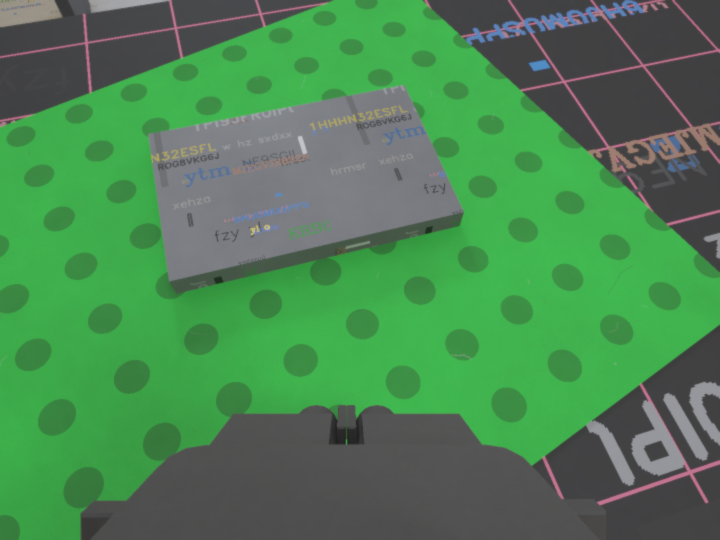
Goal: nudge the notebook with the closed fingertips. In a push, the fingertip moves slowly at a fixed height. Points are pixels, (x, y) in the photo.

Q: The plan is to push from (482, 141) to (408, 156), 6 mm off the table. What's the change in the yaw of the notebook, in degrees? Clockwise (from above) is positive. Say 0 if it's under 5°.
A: 0

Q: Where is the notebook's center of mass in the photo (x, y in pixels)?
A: (301, 179)
